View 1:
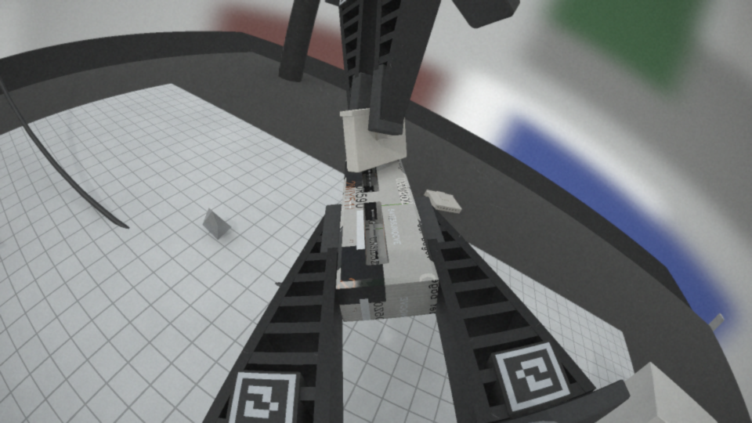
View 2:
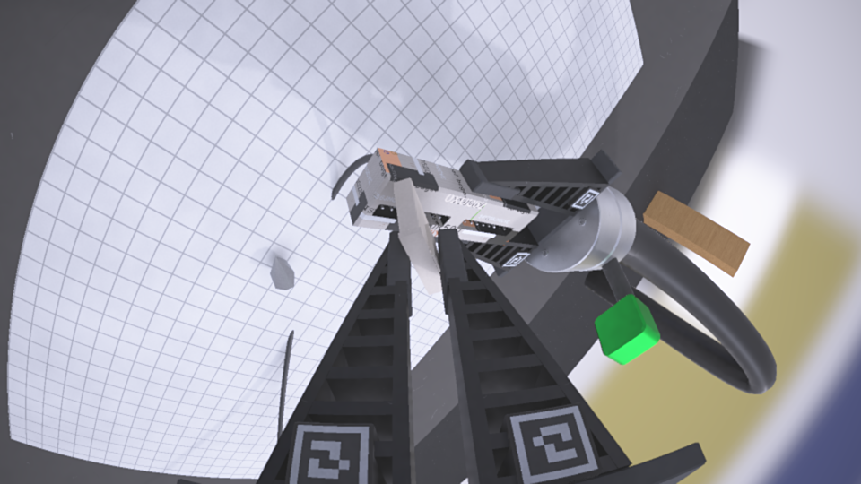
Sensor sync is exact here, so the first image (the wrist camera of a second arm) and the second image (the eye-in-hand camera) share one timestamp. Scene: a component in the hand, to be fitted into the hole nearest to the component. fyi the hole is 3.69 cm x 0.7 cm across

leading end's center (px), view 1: (379,163)
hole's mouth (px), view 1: (369,173)
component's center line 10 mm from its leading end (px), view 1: (377,142)
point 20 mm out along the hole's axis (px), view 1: (366,132)
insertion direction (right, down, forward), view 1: [0.07, 0.85, 0.53]
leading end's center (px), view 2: (415,212)
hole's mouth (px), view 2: (413,216)
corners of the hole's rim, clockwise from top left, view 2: (379,203), (451,216), (442,226), (371,215)
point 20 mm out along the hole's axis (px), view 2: (429,256)
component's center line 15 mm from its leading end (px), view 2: (420,242)
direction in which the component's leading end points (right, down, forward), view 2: [-0.16, -0.77, 0.62]
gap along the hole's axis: 3 mm
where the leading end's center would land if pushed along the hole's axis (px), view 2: (412,206)
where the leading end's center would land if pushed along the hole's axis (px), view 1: (379,169)
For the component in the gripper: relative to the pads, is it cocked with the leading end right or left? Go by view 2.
left
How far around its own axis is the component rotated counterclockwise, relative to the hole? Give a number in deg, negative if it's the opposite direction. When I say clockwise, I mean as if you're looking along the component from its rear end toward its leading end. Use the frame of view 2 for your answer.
-42
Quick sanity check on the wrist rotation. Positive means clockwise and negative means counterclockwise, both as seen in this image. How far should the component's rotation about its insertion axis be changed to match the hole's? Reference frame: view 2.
-42°
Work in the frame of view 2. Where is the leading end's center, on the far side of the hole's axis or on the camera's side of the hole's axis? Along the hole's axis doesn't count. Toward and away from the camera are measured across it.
camera's side
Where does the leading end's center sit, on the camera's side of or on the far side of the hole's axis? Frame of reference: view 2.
camera's side
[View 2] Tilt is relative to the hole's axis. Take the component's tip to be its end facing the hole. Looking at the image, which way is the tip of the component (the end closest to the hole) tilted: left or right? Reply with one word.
right
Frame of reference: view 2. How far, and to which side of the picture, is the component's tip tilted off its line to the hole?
8° to the right
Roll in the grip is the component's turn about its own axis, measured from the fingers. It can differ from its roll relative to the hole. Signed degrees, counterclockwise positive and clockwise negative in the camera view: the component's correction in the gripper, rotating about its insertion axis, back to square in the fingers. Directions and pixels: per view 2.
-14°
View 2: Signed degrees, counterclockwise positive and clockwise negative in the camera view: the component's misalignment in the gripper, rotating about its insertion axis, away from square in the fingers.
14°
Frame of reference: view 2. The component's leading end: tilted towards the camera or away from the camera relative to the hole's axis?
away
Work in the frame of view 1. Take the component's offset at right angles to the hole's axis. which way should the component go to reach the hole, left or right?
left
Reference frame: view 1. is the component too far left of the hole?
no
